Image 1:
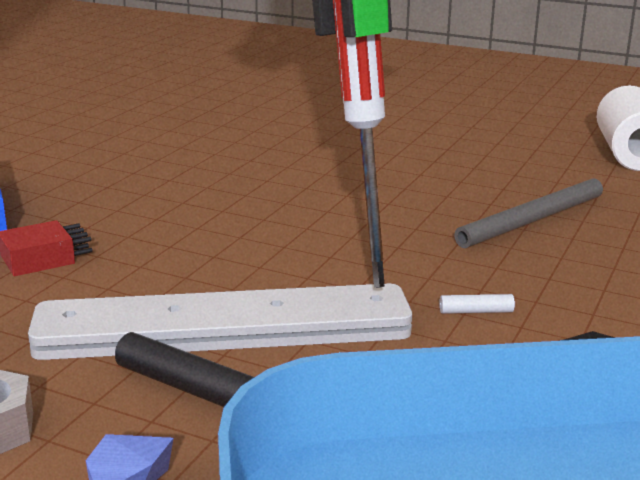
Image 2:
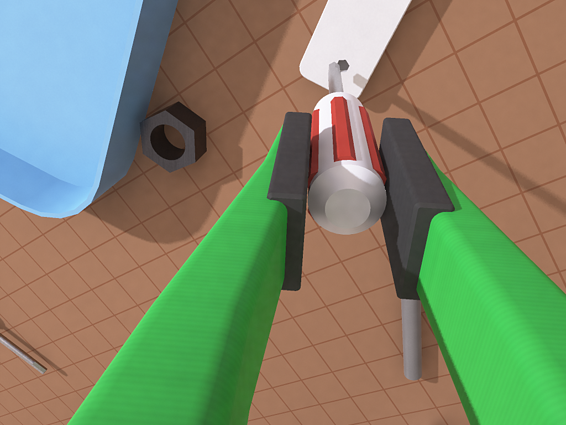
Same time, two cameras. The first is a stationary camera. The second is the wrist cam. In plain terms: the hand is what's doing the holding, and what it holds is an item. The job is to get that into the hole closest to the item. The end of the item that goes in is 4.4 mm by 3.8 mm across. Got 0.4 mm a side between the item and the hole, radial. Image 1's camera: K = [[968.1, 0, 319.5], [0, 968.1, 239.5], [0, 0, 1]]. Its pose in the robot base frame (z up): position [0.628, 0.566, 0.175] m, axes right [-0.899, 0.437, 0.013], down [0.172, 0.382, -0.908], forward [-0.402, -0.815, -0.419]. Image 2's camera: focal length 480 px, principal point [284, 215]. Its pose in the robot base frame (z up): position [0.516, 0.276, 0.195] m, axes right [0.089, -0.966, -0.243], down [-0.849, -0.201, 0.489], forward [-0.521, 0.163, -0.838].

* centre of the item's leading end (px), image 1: [379, 286]
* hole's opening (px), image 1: [376, 298]
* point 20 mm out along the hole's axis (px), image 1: [378, 248]
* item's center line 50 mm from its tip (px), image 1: [367, 149]
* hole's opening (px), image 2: [342, 66]
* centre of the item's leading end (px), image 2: [333, 67]
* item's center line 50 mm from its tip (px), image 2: [337, 106]
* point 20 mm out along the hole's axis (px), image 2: [334, 79]
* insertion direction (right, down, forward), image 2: [0.24, -0.49, 0.84]
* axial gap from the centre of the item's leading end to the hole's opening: 6.1 mm
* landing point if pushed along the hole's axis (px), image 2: [336, 63]
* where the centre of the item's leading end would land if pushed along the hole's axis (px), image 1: [378, 301]
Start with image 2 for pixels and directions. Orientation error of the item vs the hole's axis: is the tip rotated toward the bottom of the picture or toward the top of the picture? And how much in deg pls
down, 1°
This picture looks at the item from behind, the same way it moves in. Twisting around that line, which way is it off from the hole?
Counterclockwise.
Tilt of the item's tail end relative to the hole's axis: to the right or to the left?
right
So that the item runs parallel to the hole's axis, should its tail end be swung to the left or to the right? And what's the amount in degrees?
left, 10°
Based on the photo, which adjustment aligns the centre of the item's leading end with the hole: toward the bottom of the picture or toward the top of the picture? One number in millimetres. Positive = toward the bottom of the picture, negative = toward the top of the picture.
0.7
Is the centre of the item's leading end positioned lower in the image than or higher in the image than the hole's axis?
higher
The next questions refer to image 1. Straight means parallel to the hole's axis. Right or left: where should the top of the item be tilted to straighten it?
right
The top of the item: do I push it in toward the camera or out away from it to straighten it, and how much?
In toward the camera, 8 degrees
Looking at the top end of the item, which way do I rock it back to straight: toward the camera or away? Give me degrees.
Toward the camera, 8°
